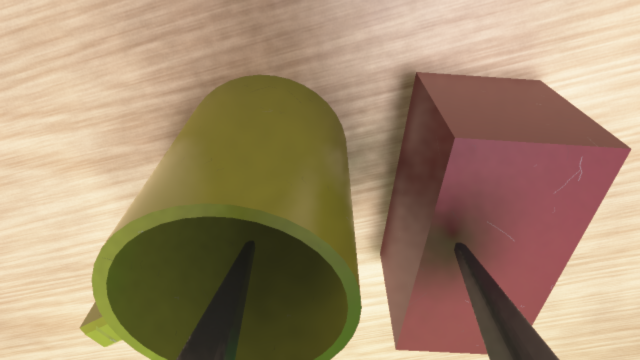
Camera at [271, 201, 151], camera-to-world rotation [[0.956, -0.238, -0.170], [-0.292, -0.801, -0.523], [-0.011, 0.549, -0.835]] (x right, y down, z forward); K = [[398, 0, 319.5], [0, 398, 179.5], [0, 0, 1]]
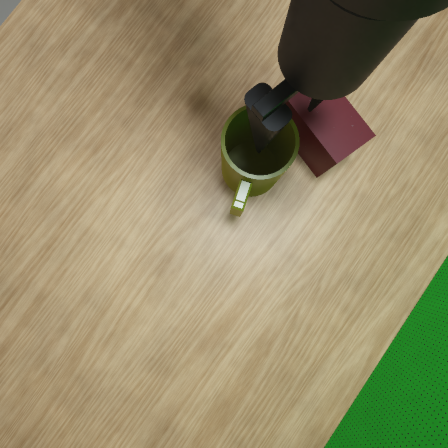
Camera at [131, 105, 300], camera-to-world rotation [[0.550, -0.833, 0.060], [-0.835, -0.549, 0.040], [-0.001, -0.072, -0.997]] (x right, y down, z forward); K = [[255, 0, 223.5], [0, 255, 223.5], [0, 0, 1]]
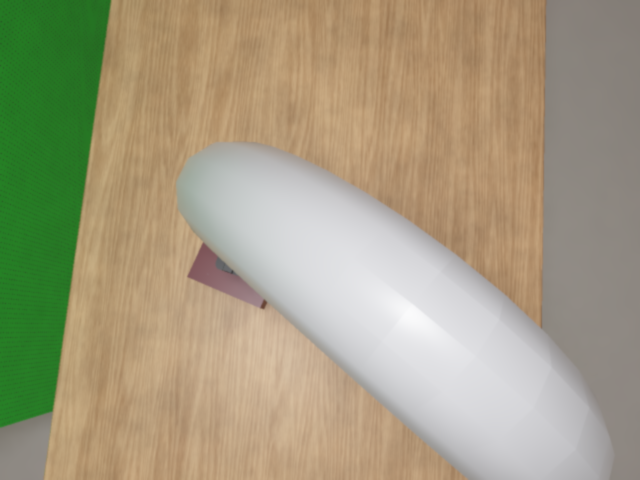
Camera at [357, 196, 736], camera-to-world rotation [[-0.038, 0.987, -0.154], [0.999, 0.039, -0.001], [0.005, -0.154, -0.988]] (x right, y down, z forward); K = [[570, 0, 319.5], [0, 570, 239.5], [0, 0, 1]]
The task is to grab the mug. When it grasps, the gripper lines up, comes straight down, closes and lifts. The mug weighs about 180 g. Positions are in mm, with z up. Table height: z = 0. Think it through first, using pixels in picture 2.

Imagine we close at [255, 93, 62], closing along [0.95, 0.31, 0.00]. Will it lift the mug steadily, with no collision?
Open fingertips: [297, 172] and [313, 110]
Their height above the table: 62 mm
Way in: clear.
Between the pads: nothing. They close 6 mm to the side of it.
Answer: No.
